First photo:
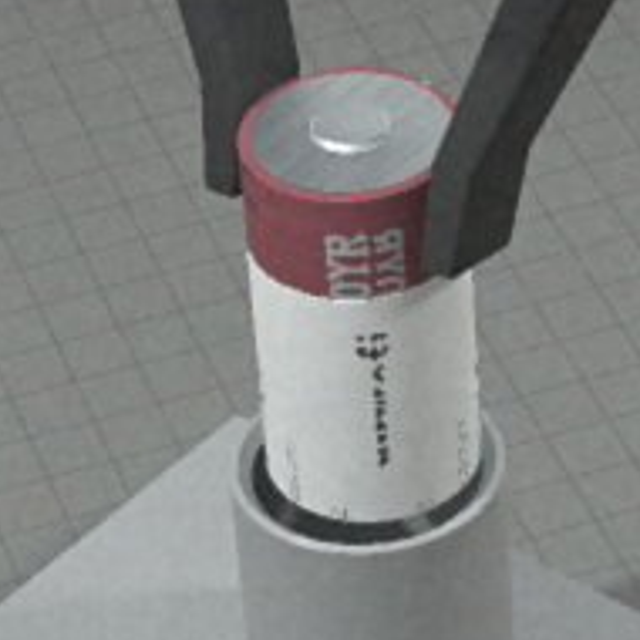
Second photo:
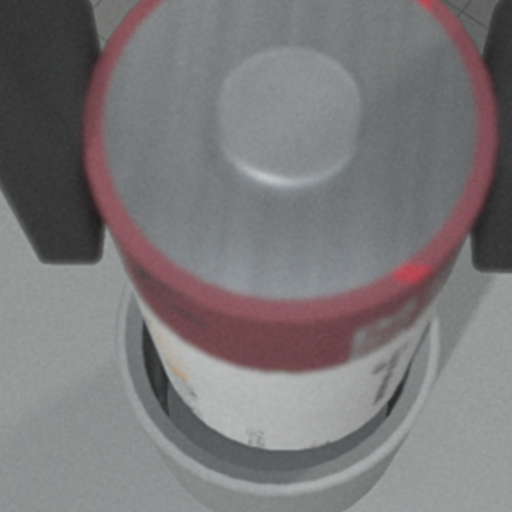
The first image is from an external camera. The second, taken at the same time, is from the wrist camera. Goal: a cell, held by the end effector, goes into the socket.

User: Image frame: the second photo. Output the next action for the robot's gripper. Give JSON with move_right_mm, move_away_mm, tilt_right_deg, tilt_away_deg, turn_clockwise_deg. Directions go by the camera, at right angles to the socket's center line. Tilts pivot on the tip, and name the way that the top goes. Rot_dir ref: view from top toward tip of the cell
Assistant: {"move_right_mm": -1.0, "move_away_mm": -0.6, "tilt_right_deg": 0, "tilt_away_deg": 0, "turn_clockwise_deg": 0}
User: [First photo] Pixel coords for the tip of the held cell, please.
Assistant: [373, 453]
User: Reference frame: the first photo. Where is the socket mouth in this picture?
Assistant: [366, 459]
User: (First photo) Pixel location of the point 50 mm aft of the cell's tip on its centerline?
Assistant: [354, 192]
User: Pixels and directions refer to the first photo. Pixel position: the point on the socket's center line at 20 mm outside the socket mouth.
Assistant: [358, 358]
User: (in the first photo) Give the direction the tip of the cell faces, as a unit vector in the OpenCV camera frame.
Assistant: [0.07, 0.79, 0.61]
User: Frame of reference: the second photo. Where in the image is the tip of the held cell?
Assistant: [285, 324]
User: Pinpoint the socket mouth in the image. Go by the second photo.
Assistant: [277, 331]
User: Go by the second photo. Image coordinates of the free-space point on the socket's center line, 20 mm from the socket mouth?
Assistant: [277, 286]
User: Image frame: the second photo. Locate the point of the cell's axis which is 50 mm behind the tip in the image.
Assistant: [288, 174]
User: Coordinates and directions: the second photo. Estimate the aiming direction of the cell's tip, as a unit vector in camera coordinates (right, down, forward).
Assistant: [0.02, 0.25, 0.97]
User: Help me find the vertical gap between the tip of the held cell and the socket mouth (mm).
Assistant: 1.3 mm
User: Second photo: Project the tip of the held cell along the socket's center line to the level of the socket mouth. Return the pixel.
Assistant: [285, 327]
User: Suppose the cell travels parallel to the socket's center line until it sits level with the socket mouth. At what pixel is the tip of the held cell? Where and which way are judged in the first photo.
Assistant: [374, 459]
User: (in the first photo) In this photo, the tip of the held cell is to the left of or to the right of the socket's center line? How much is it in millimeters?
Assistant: Right, 1.2 mm
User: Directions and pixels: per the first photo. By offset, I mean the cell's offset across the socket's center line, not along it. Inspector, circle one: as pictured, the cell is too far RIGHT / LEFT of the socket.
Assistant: Right
